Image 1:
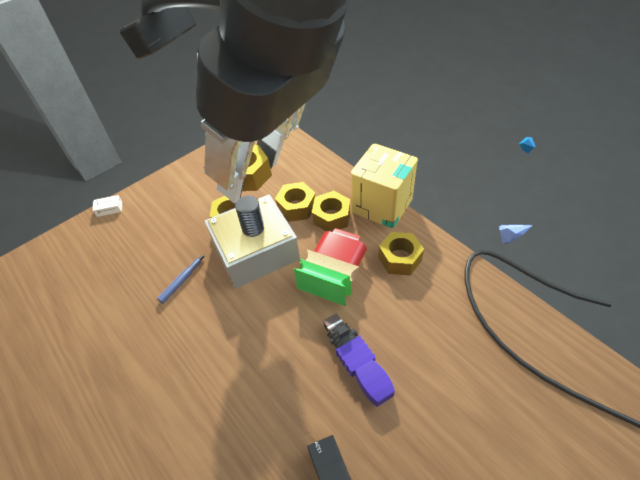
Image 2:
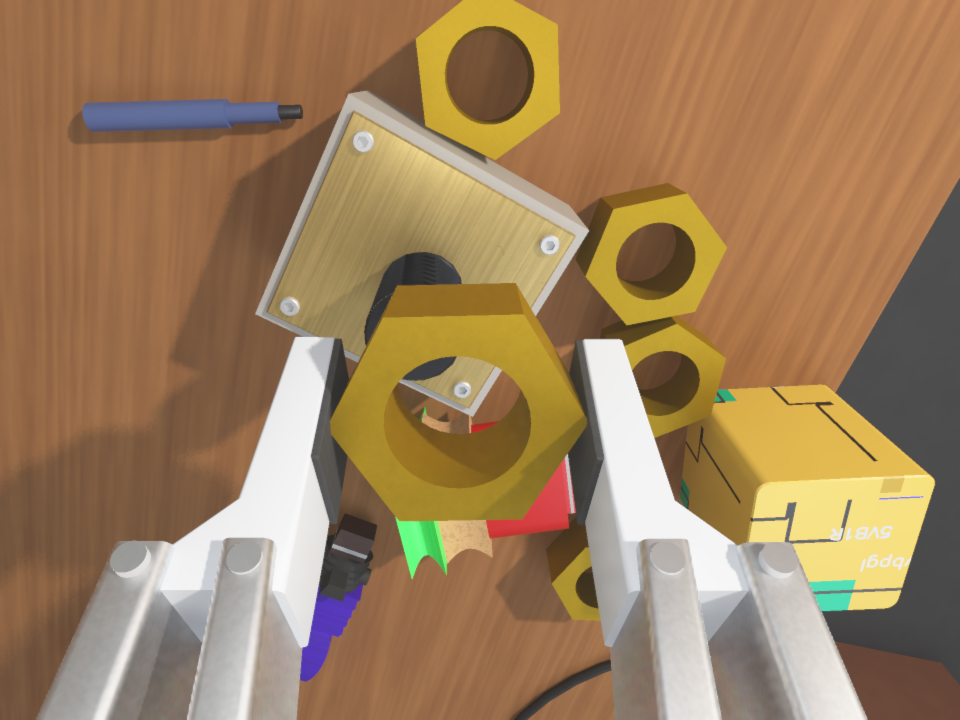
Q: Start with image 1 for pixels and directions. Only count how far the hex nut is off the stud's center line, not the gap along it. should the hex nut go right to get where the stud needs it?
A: no
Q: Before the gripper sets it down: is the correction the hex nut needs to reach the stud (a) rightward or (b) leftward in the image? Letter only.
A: b
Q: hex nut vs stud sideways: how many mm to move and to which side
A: 8 mm, left
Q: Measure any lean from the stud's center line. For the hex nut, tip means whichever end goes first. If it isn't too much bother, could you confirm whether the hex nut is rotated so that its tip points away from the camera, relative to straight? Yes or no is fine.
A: No
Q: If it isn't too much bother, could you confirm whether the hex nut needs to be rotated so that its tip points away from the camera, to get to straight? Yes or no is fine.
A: Yes
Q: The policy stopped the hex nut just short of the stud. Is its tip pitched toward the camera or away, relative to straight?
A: Its tip is pitched toward the camera.
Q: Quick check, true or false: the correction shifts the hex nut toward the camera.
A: True
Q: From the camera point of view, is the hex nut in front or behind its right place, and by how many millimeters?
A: Behind, 9 mm
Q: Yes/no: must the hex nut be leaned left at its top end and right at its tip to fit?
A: no
